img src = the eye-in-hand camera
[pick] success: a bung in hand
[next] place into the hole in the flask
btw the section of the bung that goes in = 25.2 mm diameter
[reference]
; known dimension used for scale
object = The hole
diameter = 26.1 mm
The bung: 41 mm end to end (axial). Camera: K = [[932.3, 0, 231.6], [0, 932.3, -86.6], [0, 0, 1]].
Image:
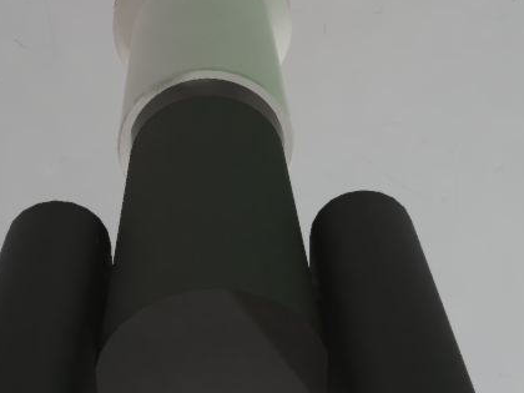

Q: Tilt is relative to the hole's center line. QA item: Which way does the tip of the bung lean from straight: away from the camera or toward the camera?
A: The tip leans 3° toward the camera.

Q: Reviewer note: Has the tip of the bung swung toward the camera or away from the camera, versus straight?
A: The tip has swung 3° toward the camera.

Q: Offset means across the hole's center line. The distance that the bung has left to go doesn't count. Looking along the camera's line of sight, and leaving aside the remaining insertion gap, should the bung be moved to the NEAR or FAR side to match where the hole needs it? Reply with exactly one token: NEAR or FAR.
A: FAR
